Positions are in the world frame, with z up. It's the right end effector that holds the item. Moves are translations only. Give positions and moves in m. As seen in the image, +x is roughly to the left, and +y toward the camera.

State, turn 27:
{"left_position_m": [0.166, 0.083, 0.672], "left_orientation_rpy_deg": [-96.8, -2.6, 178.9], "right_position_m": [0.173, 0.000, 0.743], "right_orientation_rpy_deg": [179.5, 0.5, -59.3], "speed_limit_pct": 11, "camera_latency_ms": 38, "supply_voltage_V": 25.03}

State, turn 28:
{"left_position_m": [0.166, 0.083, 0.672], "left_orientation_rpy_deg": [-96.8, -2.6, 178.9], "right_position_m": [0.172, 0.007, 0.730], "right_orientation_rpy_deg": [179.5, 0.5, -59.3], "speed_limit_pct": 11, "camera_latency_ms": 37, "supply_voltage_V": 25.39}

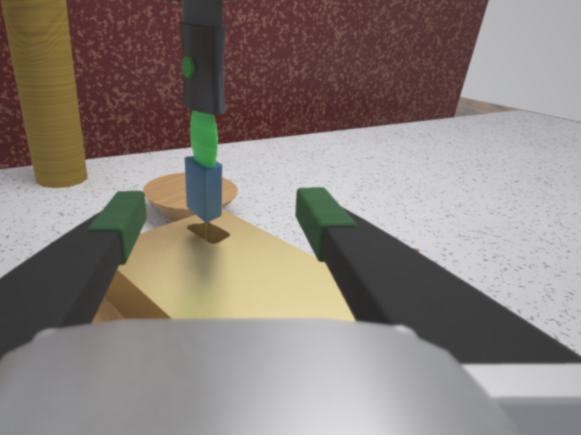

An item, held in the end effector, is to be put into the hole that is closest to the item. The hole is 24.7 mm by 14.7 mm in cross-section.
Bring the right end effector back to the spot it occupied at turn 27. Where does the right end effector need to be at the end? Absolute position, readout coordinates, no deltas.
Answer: [0.173, 0.000, 0.743]
